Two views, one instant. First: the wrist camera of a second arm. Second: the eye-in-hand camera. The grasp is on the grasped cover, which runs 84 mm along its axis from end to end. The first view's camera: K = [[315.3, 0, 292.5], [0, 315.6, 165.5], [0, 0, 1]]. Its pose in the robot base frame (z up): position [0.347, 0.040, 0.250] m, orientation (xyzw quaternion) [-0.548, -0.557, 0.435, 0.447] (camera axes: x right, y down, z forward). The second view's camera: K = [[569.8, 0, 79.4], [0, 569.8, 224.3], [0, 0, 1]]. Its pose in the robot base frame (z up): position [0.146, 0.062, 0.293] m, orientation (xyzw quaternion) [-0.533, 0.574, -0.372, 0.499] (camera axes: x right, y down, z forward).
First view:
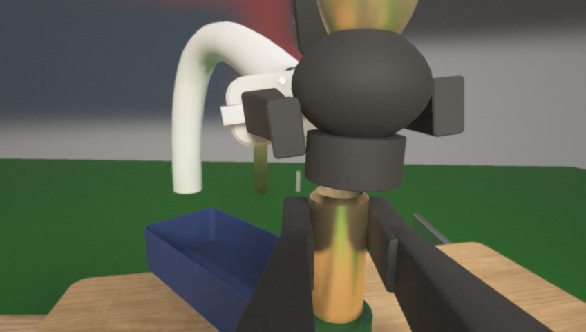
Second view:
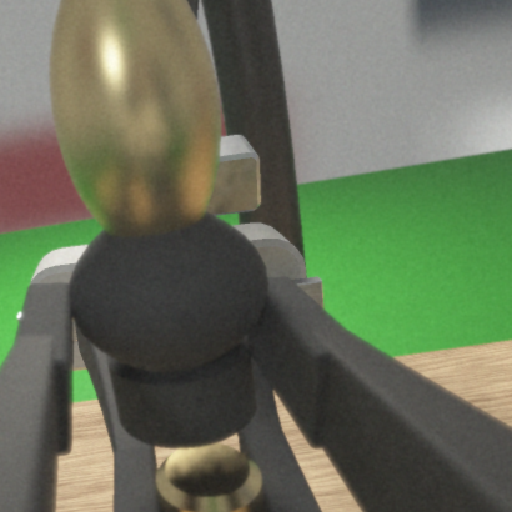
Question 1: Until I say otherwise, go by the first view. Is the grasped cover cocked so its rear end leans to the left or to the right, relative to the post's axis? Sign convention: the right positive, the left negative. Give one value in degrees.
+2

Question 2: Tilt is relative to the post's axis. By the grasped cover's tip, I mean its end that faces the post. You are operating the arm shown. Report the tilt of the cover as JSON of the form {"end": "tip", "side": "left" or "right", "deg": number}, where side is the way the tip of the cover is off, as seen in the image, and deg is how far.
{"end": "tip", "side": "left", "deg": 2}

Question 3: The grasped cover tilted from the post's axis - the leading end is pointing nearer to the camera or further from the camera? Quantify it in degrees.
nearer, 1°

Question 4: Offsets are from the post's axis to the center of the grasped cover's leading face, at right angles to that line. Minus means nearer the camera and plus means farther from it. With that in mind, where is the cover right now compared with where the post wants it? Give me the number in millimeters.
-10 mm

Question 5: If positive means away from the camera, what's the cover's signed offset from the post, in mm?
-10 mm
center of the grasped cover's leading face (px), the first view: [351, 178]
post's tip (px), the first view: [339, 190]
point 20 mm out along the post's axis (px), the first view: [341, 132]
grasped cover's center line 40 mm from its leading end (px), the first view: [363, 39]
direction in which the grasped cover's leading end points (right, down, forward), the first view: [-0.04, 0.98, 0.21]
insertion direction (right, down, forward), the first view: [0.00, 0.98, 0.22]
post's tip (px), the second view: [206, 467]
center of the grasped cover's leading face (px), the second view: [186, 405]
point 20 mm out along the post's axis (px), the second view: [195, 375]
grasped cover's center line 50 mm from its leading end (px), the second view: [146, 174]
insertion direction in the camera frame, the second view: [0.15, 0.96, 0.23]
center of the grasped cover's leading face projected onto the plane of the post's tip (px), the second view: [189, 435]
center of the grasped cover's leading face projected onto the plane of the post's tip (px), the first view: [350, 200]

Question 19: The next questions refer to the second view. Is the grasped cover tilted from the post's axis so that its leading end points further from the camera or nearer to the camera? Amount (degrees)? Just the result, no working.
further, 1°
